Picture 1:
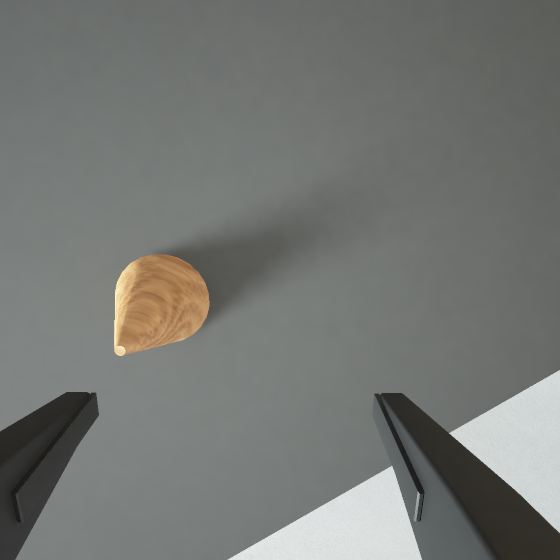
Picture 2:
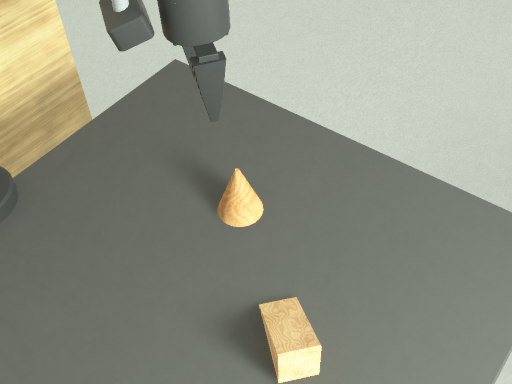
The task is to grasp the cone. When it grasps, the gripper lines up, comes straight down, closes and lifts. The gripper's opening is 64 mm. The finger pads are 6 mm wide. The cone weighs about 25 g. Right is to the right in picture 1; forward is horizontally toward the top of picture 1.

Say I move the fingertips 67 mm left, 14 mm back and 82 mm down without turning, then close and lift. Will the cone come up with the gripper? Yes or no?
Yes

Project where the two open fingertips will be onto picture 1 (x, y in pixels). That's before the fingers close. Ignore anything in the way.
(25, 326) and (173, 327)
